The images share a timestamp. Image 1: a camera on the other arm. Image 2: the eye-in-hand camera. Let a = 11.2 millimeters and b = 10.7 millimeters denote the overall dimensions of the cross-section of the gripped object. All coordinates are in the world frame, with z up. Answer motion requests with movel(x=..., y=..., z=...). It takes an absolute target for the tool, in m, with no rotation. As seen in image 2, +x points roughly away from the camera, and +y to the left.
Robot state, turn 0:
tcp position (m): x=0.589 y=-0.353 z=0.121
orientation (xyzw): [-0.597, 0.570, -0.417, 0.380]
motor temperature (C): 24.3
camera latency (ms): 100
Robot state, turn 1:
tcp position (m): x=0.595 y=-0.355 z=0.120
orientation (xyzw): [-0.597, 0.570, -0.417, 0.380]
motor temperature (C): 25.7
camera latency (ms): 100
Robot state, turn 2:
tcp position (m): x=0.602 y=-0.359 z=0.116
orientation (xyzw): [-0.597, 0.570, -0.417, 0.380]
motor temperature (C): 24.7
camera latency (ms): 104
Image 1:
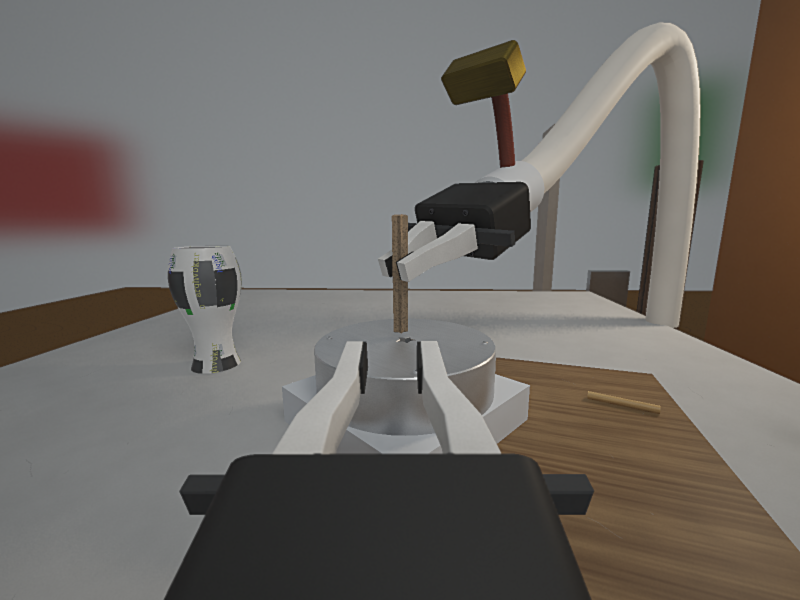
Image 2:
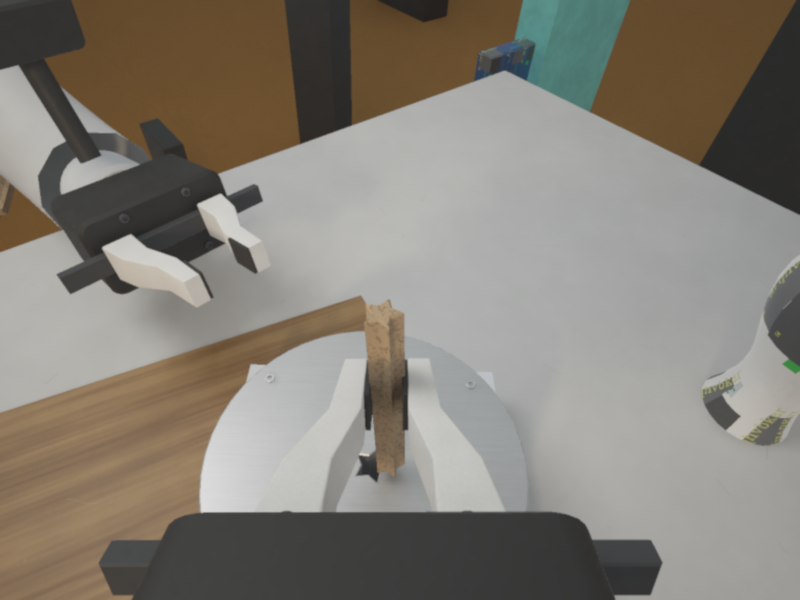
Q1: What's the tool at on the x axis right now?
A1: 0.602

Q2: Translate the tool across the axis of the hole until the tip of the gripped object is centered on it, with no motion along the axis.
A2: movel(x=0.604, y=-0.352, z=0.116)

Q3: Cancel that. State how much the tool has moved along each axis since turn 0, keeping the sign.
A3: x=0.013 y=-0.006 z=-0.005

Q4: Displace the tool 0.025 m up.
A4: movel(x=0.602, y=-0.359, z=0.141)
